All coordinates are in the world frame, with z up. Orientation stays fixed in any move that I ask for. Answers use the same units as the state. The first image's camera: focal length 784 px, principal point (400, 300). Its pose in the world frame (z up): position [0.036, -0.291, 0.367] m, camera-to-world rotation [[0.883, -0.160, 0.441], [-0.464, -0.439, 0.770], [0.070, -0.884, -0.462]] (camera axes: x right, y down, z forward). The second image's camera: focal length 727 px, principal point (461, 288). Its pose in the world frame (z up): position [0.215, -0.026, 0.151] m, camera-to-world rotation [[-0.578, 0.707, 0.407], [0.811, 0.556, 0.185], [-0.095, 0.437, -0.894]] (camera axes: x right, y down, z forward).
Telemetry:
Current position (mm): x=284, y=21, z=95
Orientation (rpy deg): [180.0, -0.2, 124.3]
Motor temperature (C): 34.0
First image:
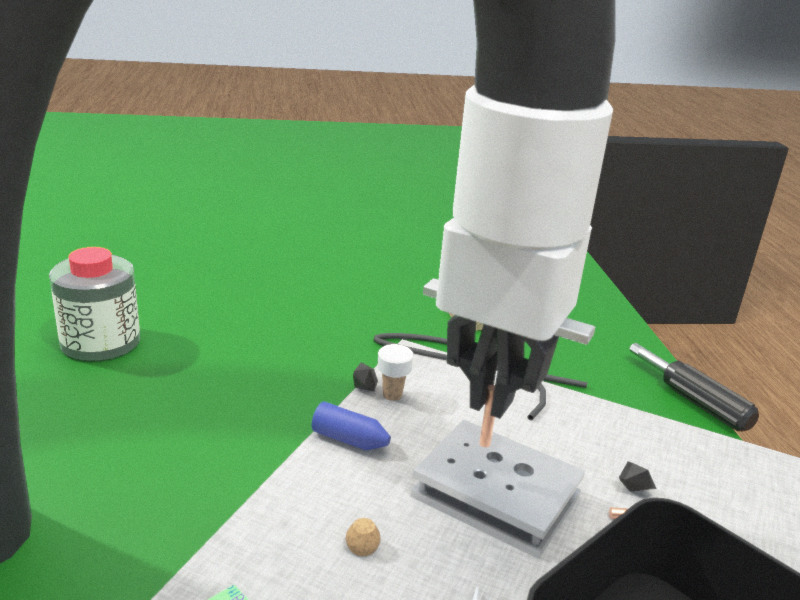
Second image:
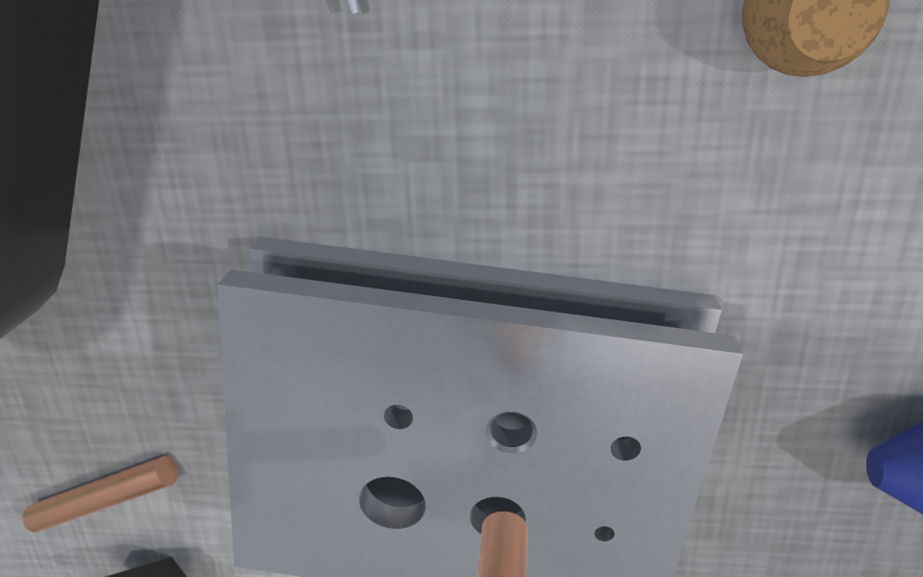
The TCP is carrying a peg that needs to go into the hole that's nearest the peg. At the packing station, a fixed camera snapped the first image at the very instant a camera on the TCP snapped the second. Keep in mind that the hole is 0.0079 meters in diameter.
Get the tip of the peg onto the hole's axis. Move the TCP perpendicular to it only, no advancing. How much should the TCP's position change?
x=0, y=0, z=0
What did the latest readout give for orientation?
[180.0, -0.2, 124.3]
